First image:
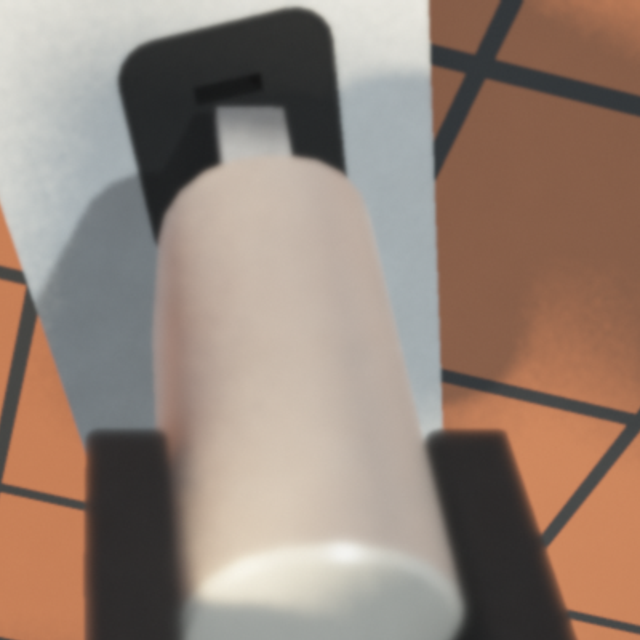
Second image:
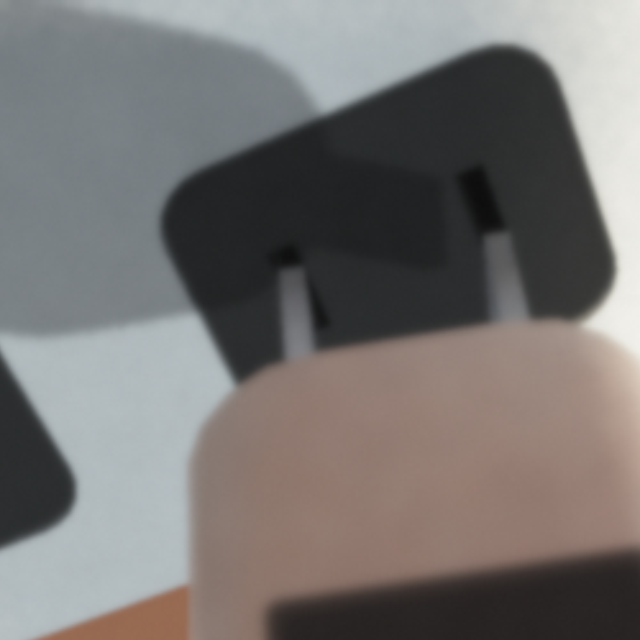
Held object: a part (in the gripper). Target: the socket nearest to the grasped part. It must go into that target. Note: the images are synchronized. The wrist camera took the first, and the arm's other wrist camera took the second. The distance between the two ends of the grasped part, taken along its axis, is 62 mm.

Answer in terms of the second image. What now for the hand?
Roll the part 14° counterclockwise, as seen from its tail end. Then slide it straight in.

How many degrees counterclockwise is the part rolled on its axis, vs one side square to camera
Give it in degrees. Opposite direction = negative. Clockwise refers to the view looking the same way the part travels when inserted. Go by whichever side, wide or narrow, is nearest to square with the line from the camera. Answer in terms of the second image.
-2
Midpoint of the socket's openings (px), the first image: [237, 145]
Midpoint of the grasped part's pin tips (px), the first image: [241, 171]
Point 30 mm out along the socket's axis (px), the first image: [266, 331]
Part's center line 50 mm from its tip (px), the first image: [289, 546]
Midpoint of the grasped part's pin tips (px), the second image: [397, 293]
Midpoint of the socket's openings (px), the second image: [390, 252]
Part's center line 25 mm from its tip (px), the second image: [434, 538]
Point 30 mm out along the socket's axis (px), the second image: [436, 545]
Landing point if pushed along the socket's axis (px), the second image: [391, 252]
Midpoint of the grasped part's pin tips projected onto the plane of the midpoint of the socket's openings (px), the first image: [237, 145]
